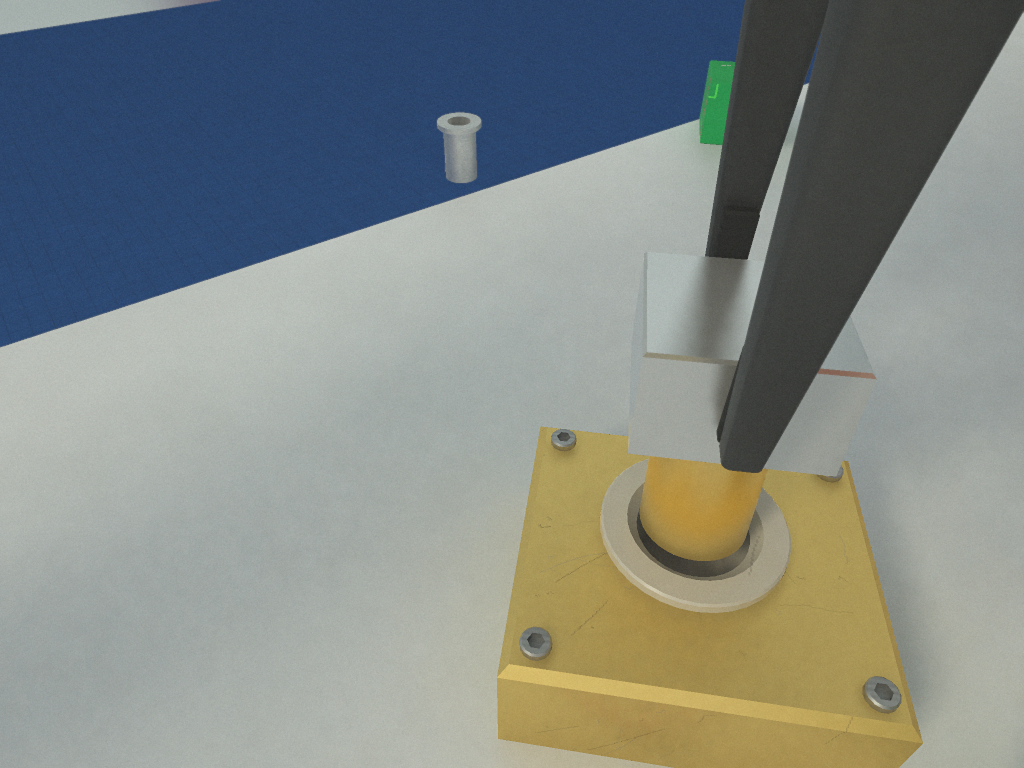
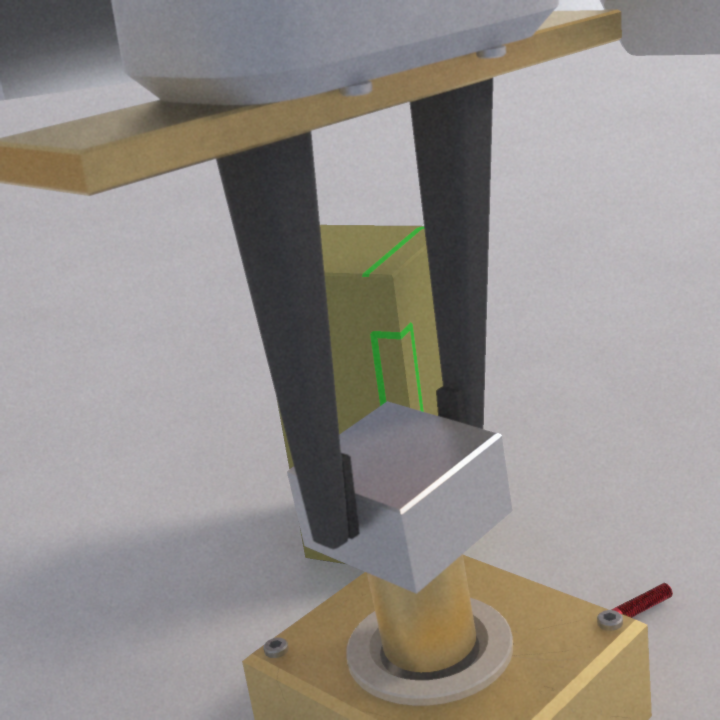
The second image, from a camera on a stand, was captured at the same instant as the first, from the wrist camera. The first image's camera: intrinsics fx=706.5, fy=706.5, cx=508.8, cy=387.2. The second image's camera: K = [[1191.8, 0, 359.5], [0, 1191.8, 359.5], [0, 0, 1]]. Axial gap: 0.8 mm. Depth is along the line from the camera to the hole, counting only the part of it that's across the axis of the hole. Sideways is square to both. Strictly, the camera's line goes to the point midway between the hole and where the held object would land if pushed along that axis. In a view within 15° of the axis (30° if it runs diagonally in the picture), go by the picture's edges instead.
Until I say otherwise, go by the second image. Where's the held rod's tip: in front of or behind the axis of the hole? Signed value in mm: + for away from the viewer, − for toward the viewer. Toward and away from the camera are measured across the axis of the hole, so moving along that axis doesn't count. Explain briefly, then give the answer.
The second image: tip at [429, 639], hole at [428, 641]
The first image: tip at [692, 518], hole at [694, 522]
Let g be the gap along the axis, d the offset away from the second image's camera, and s the offset to the right in the second image
s ≈ 0.2 mm
In the second image it looks 0.3 mm out along the axis: 0.8 g + 0.6 d = 0.3
In the first image it looks 0.6 mm out along the axis: 0.63 g - 0.39 d - 0.67 s = 0.6
Solving: g = 0.8 mm, d = -0.6 mm
So: -0.6

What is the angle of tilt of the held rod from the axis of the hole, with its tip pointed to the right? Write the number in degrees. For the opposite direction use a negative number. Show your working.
Tip at [429, 639]
30 mm back along its center line: [406, 520]
If it were straight, that would be at [412, 515]
The difference has a component of 6.5 px to the left
At about 5.1 px/mm, that's 6.5 / 5.1 = 1.3 mm
Its back end leans asin(1.3 / 30) = 2° that way, so its tip points to the right
So: 2

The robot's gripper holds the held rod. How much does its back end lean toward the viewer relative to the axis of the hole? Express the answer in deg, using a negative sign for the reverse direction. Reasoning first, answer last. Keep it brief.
Tip at [429, 639]
30 mm back along its center line: [406, 520]
If it were straight, that would be at [412, 515]
The difference has a component of 4.1 px toward the viewer
At about 2.66 px/mm, that's 4.1 / 2.66 = 1.5 mm
Its back end leans asin(1.5 / 30) = 3° that way, so its tip points away from the viewer
So: 3
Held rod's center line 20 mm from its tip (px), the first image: [712, 438]
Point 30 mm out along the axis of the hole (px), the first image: [728, 404]
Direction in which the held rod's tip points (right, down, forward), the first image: [-0.01, 0.78, 0.62]
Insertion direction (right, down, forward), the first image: [0.00, 0.74, 0.67]
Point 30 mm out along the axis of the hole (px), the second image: [411, 517]
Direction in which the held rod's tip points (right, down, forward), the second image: [0.17, 0.88, 0.44]
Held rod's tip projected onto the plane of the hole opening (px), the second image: [429, 642]
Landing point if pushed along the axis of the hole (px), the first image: [691, 520]

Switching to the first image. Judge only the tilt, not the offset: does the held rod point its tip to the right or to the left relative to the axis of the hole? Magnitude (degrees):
1 degree right
